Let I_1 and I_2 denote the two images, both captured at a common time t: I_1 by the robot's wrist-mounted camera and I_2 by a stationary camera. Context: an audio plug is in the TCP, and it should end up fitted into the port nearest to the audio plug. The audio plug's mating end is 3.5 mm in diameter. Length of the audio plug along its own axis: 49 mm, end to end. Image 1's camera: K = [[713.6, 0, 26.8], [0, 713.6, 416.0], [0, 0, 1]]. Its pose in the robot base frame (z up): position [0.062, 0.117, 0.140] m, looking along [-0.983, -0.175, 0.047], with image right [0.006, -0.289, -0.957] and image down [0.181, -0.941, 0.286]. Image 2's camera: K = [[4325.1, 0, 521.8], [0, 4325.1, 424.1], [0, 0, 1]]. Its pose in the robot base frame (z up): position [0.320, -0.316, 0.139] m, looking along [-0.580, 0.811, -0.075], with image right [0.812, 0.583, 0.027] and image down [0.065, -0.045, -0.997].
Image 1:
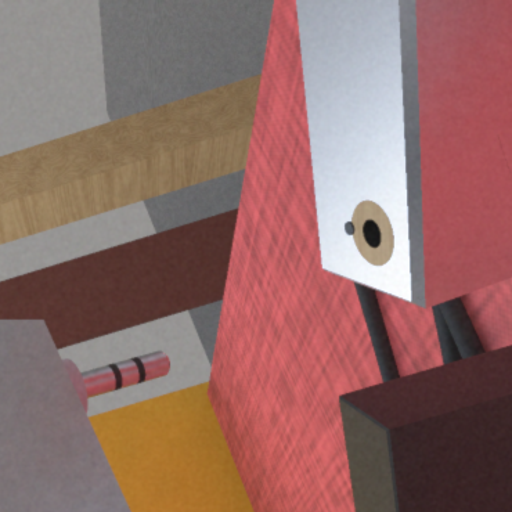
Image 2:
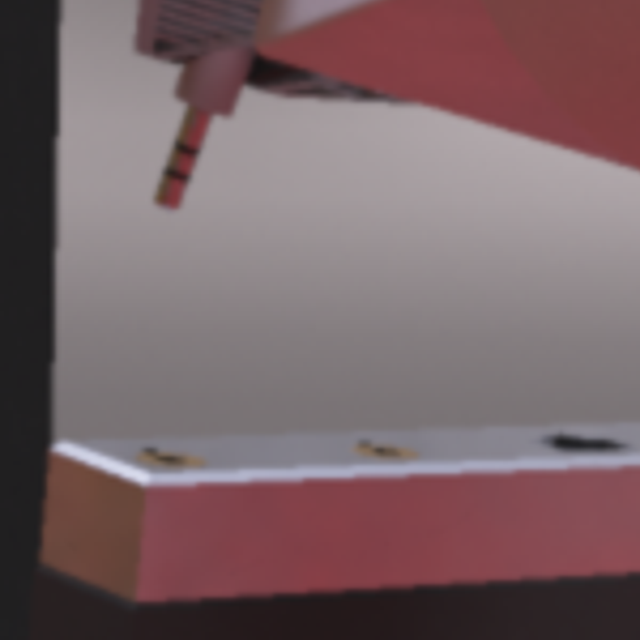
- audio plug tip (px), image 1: (165, 362)
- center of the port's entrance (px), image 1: (372, 233)
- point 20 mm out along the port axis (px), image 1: (238, 280)
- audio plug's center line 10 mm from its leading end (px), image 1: (100, 380)
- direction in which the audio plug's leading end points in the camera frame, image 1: [0.91, -0.27, 0.32]
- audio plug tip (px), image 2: (165, 207)
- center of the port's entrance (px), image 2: (171, 460)
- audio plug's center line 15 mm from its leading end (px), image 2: (205, 97)
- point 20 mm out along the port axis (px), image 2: (184, 307)
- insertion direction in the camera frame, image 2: [-0.10, 0.98, 0.17]
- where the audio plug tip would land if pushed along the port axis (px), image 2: (142, 466)
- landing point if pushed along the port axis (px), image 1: (389, 282)
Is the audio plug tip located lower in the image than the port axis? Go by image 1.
yes
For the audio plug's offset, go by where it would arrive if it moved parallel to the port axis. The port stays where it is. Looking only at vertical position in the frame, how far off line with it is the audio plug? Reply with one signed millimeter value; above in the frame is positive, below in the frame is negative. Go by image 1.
-7.1 mm
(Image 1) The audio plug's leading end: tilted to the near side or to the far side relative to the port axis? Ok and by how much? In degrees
15° to the far side
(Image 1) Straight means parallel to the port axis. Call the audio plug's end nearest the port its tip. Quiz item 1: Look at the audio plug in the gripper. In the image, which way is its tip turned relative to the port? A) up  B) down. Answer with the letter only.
B
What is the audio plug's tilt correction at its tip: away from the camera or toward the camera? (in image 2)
The tip needs 5° toward the camera.
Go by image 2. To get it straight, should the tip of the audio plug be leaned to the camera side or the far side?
Lean it 5° to the camera side.
